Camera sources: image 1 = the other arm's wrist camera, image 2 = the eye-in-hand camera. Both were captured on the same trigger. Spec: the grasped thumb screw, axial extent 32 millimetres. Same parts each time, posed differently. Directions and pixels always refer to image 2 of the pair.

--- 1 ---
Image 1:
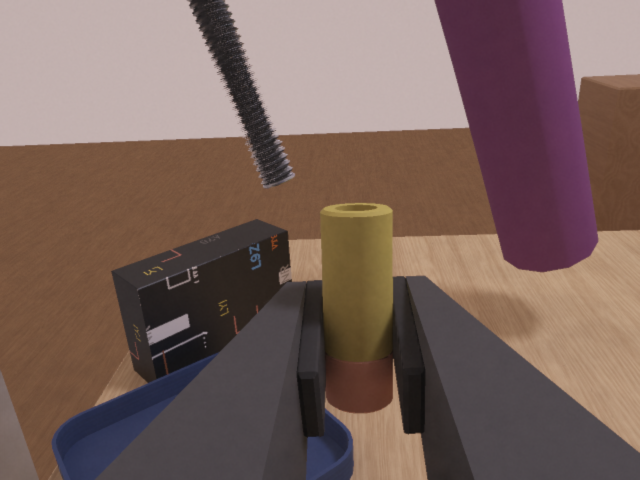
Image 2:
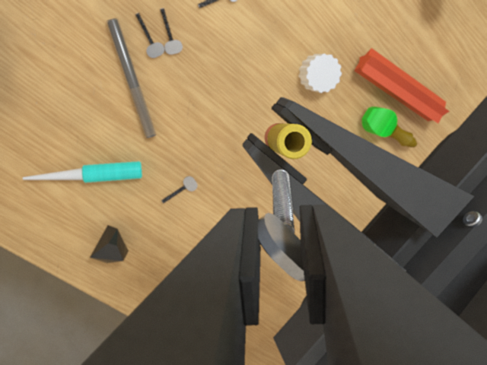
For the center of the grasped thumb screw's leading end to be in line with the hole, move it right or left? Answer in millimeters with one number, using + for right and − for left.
3.8

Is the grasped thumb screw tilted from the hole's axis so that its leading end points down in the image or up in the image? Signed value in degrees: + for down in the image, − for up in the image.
-17.8

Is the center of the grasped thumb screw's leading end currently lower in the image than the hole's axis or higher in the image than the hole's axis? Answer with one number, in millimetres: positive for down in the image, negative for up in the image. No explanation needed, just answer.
7.9

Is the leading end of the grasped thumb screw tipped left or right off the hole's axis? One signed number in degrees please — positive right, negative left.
7.2

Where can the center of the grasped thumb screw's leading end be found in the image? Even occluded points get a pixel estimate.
(280, 176)

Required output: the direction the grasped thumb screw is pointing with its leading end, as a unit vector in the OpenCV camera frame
[0.05, -0.45, 0.89]

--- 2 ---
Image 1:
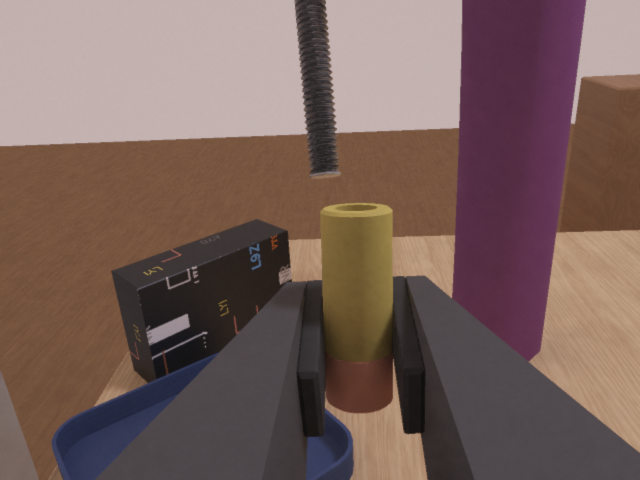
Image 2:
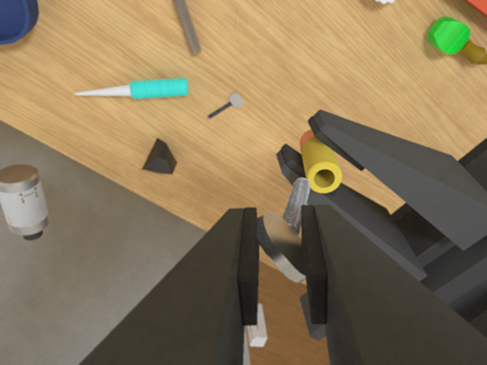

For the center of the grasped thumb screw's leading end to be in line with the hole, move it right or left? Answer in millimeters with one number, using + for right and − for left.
5.4

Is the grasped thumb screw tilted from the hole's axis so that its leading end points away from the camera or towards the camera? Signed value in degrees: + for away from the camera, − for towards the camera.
6.8

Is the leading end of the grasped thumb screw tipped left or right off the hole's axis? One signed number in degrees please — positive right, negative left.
9.3

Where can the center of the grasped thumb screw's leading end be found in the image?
(302, 185)

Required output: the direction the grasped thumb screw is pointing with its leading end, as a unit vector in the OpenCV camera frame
[0.24, -0.37, 0.90]

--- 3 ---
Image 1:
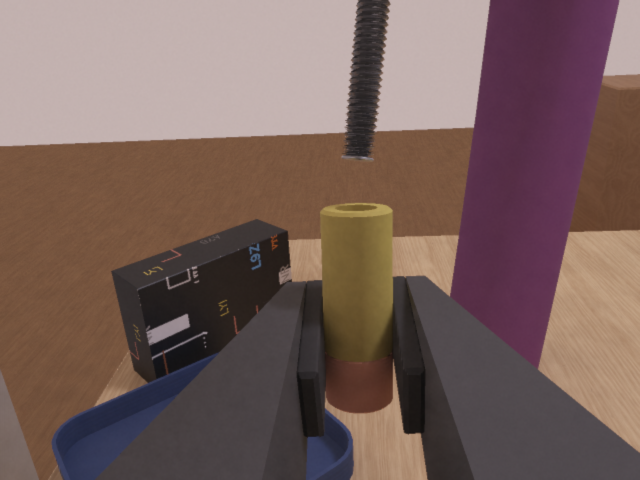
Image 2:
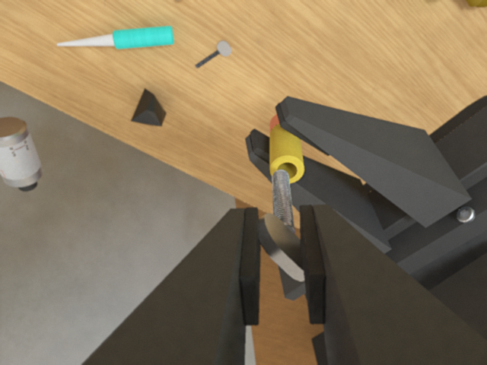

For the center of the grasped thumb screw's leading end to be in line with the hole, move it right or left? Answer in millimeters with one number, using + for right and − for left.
1.6

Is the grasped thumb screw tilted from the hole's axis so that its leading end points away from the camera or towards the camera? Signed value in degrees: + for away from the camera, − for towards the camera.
9.2

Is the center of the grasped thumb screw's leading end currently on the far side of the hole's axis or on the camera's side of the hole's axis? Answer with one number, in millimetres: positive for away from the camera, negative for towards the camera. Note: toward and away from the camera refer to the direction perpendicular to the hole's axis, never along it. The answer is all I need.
-2.1

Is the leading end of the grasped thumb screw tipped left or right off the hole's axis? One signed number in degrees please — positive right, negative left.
-0.6

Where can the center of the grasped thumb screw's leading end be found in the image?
(280, 176)

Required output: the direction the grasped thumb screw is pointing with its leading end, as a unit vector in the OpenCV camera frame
[0.05, -0.45, 0.89]

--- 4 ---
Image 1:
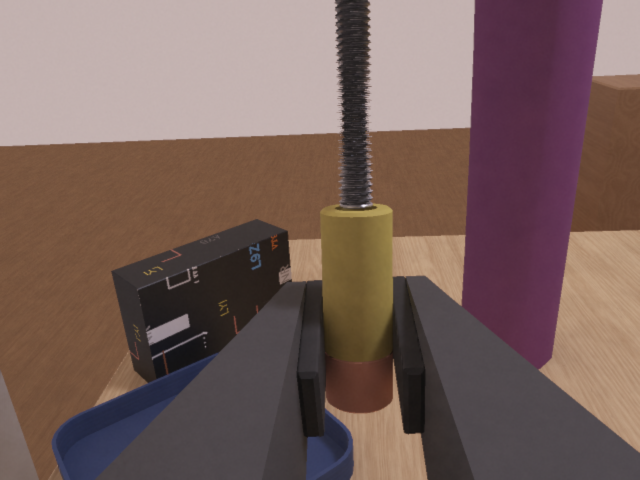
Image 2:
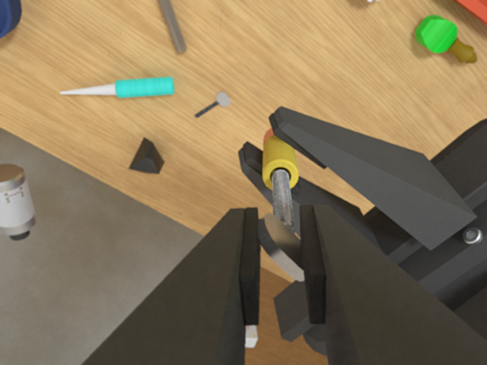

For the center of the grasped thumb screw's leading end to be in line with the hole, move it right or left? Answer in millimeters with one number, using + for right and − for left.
0.0

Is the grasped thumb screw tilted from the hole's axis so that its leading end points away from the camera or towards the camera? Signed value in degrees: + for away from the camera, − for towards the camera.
0.0

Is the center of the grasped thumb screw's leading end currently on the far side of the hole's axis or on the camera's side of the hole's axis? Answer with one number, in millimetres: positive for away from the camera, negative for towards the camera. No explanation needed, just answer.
0.0

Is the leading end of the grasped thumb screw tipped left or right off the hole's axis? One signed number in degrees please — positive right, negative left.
0.0

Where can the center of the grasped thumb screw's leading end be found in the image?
(280, 176)

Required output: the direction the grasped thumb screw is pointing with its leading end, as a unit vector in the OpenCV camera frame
[0.05, -0.45, 0.89]

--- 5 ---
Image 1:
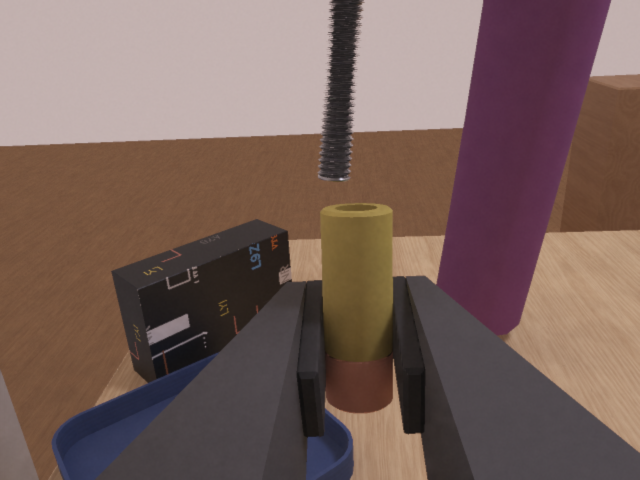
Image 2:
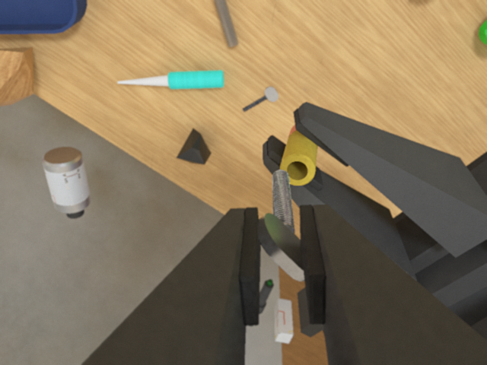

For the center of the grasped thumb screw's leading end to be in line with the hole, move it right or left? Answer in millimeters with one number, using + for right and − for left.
3.5

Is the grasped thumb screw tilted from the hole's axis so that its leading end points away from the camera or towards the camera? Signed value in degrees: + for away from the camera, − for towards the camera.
1.9

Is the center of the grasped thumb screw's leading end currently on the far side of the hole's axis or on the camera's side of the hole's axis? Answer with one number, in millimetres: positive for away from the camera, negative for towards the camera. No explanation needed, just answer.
0.9

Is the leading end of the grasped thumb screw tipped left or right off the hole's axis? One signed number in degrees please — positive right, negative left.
-8.1

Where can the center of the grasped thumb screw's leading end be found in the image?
(280, 176)

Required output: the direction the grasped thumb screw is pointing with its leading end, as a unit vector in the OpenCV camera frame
[0.05, -0.45, 0.89]
